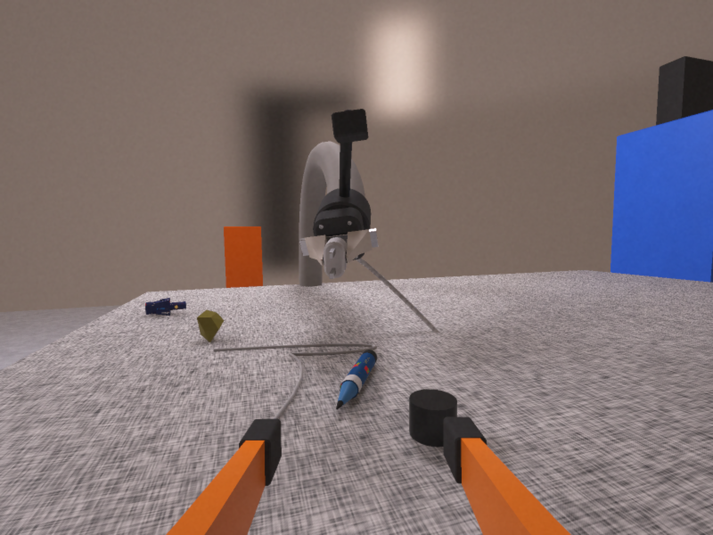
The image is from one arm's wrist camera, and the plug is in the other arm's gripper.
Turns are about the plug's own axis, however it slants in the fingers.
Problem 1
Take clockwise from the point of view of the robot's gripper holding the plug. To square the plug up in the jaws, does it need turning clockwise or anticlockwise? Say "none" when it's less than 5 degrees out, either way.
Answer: clockwise
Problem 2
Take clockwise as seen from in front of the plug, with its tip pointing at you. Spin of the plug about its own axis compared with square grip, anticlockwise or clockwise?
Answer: clockwise
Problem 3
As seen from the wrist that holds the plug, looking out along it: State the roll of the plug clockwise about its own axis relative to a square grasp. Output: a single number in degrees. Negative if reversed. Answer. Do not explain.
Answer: -8.5
